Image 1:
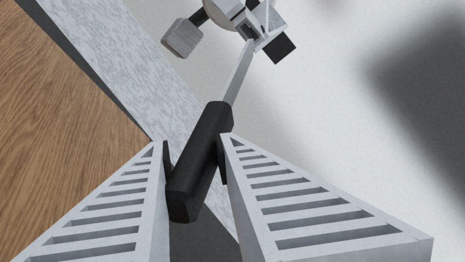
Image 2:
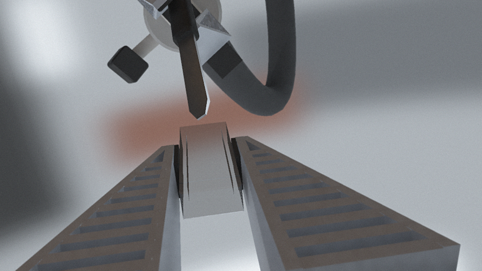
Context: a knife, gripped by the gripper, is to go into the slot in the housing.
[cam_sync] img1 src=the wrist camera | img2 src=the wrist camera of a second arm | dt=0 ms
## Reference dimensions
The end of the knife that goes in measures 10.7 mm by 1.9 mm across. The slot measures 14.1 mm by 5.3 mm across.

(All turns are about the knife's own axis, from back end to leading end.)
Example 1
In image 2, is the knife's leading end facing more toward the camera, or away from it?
toward

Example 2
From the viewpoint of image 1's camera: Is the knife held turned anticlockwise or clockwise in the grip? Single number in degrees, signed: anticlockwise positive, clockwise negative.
6
